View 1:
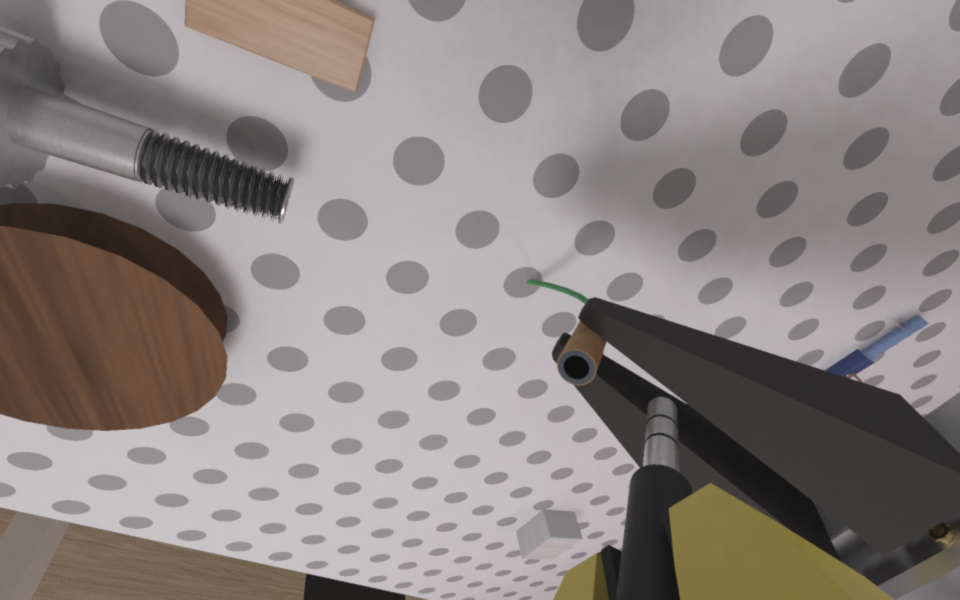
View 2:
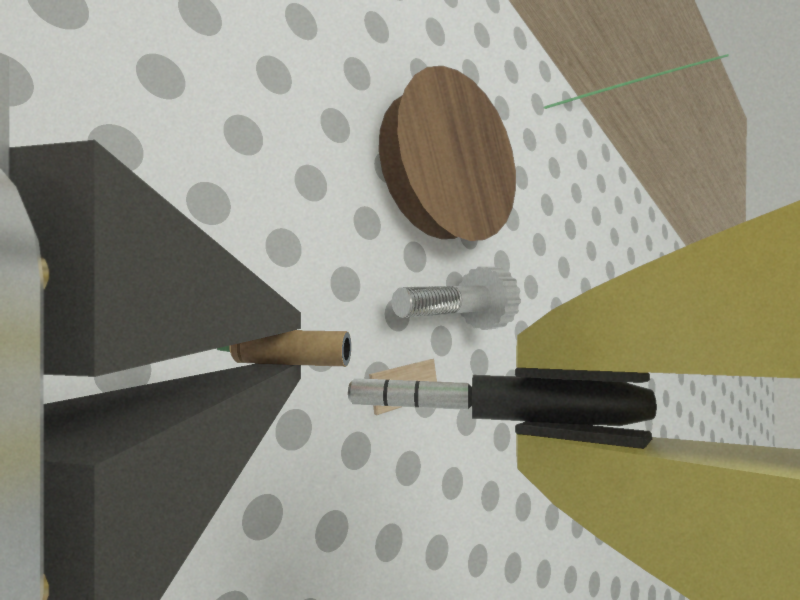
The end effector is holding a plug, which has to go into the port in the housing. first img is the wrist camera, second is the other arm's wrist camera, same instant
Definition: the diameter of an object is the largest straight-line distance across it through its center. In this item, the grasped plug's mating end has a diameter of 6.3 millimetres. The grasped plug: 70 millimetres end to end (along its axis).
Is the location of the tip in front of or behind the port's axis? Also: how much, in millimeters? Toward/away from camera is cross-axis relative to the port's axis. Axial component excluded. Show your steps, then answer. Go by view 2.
View 2: tip at (350, 391), port at (346, 348)
View 1: tip at (662, 407), port at (576, 367)
Let g be the gap along the axis, d the offset away from view 2's camera, and s the offset downward in view 2
s ≈ 11.2 mm
In view 2 it looks 1.3 mm out along the axis: 0.96 g + 0.27 d - 0.01 s = 1.3
In view 1 it looks 21.7 mm across the axis (right is positive): -0.93 d + 0.37 s = 21.7
Solving: g = 6.8 mm, d = -18.9 mm
So: In front, 18.9 mm
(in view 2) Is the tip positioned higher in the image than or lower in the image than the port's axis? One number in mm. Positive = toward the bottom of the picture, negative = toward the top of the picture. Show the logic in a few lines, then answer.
Tip at (350, 391), port at (346, 348)
Gap along the axis ≈ 6.8 mm
Pushed straight in, it lands at (323, 389)
Its miss has a component of 41.6 px toward the bottom of the picture
Scale that way ≈ 3.71 px/mm
Offset = 41.6 / 3.71 = 11.2 mm
So: 11.2
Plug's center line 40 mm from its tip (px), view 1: (659, 531)
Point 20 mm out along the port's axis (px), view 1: (560, 403)
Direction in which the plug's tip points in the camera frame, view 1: [0.38, -0.27, 0.89]
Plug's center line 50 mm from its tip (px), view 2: (559, 400)
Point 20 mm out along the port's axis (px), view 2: (414, 350)
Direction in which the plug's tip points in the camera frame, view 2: [-0.99, -0.01, 0.17]
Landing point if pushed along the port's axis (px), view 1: (662, 394)
